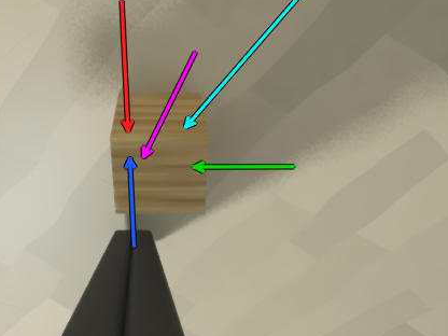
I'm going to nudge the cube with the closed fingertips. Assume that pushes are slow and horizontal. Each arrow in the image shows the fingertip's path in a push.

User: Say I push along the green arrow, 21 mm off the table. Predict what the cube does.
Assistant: It slides along with almost no turn.
